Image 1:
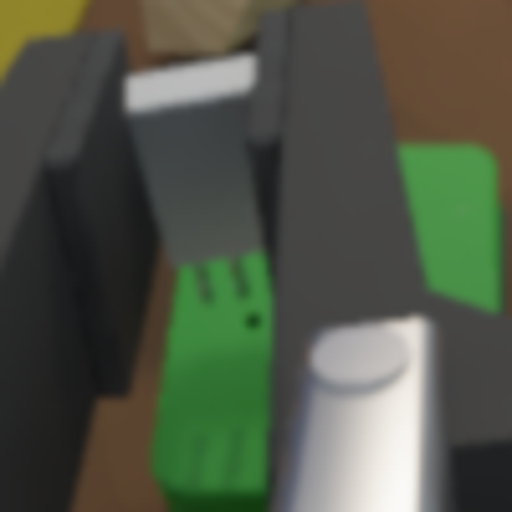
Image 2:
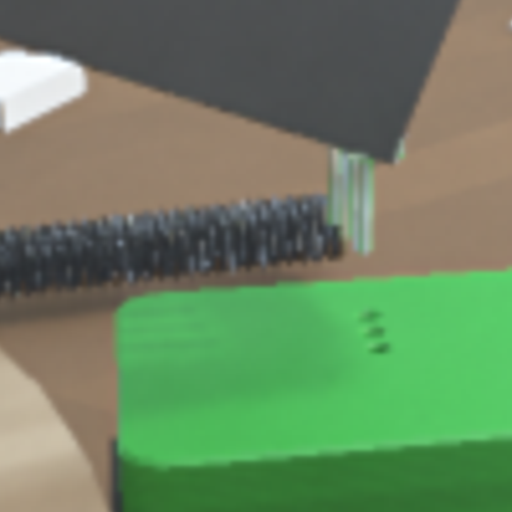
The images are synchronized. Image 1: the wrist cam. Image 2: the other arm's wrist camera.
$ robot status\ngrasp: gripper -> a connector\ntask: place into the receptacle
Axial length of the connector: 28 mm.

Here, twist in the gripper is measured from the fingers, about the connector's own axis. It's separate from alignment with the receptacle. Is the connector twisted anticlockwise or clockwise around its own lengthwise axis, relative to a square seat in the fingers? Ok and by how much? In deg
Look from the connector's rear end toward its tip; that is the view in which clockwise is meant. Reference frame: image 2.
5° anticlockwise
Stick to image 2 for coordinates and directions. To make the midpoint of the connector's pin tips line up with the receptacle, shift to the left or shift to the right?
right
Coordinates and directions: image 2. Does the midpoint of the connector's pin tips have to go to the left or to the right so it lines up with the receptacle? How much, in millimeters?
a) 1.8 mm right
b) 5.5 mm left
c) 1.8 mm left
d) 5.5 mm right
a
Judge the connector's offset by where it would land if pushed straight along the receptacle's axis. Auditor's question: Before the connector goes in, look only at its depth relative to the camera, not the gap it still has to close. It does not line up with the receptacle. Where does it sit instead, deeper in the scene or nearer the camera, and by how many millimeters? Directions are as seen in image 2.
Deeper in the scene, 2.9 mm
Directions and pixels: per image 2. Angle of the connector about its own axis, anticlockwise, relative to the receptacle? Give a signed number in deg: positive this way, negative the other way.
+12
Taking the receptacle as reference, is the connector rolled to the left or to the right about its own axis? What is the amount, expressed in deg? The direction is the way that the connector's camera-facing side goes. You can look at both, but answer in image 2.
12° right
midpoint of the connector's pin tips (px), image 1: [244, 294]
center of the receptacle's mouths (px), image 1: [286, 321]
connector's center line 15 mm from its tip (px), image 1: [218, 189]
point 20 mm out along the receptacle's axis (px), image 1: [257, 199]
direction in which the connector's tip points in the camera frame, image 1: [0.12, 0.72, 0.68]
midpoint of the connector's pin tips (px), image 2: [347, 235]
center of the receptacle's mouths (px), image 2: [373, 331]
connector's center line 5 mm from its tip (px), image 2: [350, 175]
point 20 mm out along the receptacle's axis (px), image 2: [366, 88]
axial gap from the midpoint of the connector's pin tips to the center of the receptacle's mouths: 7.1 mm
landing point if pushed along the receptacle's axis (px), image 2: [350, 318]
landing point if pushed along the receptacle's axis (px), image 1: [255, 333]
